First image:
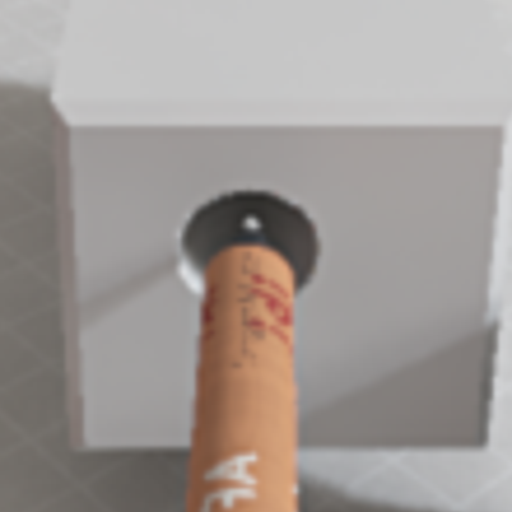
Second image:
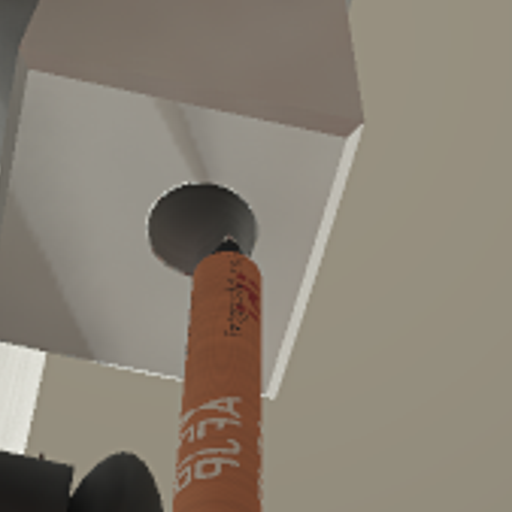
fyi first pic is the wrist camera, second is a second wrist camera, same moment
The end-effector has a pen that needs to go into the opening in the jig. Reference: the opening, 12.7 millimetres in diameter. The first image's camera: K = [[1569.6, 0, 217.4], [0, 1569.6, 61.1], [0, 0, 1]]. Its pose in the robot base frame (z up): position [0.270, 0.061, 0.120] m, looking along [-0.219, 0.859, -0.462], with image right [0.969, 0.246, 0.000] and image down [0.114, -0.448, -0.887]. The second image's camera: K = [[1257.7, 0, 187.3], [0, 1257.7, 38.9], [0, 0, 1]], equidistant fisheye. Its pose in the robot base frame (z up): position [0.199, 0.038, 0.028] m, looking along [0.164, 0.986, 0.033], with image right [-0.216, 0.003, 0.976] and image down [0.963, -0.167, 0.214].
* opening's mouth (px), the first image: [248, 251]
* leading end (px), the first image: [249, 222]
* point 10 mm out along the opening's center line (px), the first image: [250, 318]
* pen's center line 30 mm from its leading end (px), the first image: [242, 450]
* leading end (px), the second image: [229, 237]
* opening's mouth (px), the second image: [201, 230]
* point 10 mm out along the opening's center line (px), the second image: [197, 279]
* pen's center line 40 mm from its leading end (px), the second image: [219, 463]
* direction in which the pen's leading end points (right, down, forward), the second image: [0.05, -0.37, 0.93]
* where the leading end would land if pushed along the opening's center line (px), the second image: [229, 237]
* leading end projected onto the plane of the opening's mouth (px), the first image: [249, 221]
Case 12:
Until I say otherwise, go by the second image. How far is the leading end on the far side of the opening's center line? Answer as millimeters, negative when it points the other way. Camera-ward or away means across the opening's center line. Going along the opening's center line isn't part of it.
0.6
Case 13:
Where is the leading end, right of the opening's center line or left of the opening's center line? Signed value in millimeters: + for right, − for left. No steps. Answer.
3.2
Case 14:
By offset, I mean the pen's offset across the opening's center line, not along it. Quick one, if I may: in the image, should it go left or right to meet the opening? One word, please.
left
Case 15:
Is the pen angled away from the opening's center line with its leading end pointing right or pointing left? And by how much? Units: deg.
left, 0.3°
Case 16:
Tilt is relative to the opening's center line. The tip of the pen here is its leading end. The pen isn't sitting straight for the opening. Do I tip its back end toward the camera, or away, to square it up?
Away
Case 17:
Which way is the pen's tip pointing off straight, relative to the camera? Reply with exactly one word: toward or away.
away
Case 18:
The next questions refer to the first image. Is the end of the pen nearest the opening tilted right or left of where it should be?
right
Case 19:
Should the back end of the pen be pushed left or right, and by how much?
Right, 2.0°
